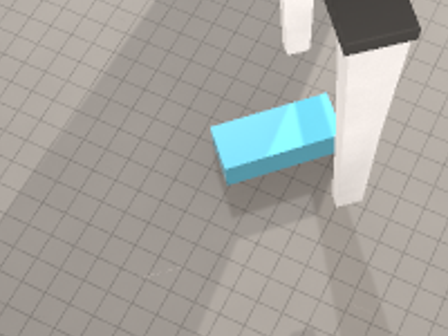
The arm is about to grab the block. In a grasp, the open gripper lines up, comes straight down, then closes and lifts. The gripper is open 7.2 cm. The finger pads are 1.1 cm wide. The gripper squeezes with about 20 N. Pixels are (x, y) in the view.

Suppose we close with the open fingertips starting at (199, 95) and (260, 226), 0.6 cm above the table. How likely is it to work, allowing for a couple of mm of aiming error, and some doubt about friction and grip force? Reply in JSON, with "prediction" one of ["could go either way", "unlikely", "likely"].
{"prediction": "likely"}
